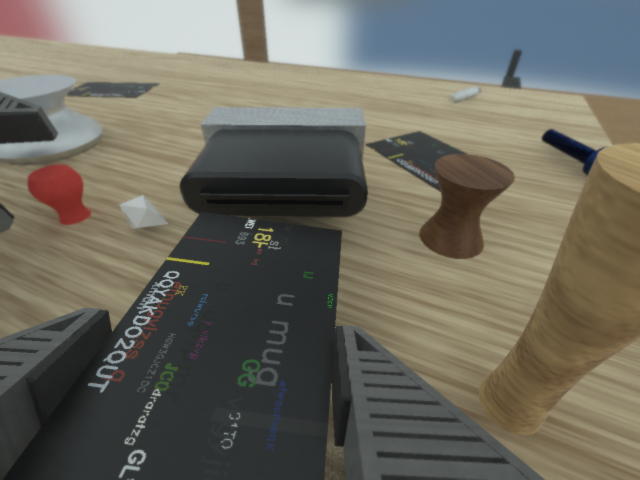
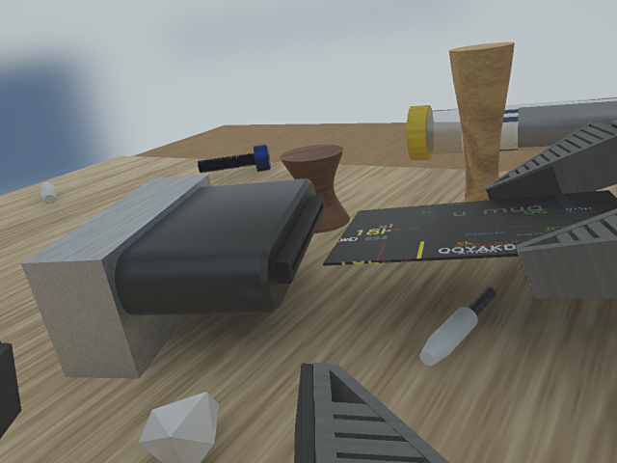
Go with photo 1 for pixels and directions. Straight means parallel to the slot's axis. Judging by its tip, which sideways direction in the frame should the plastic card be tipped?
Left

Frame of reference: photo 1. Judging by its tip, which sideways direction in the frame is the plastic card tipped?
Right

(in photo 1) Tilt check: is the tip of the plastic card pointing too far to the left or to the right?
right

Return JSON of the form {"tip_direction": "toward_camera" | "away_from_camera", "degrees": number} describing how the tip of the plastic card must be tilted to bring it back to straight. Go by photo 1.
{"tip_direction": "toward_camera", "degrees": 1.8}

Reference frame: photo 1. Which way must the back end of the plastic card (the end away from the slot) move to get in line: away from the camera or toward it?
Away from the camera

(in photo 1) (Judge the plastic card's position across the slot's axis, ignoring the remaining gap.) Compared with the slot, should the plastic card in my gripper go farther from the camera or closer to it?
It should go closer to the camera.

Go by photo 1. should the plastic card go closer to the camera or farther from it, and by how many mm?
closer to the camera, 1 mm

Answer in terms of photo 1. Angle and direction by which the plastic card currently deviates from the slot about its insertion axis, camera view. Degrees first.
4.9° clockwise

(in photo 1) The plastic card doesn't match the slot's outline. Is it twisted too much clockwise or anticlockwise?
clockwise

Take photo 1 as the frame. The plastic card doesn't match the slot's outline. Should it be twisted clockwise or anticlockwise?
anticlockwise
